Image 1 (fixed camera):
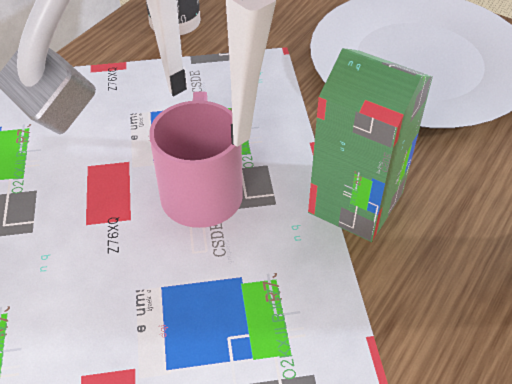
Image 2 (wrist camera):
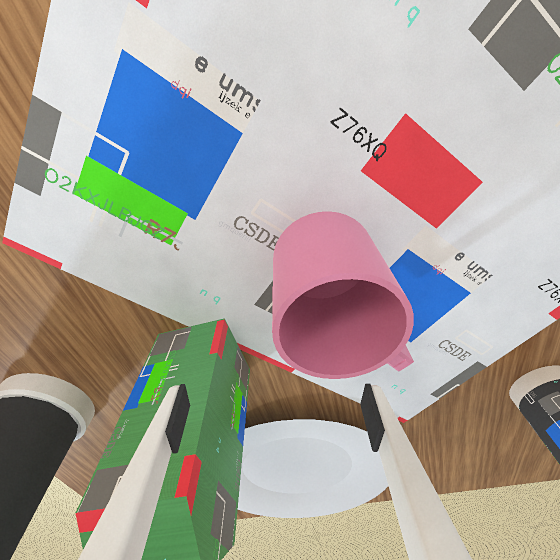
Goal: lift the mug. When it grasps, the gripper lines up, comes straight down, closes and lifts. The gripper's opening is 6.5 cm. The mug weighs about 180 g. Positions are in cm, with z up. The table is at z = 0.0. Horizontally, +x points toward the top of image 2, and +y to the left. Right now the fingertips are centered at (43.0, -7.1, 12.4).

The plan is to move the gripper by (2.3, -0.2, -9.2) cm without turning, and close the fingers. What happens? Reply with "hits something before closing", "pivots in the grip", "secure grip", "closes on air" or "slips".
hits something before closing
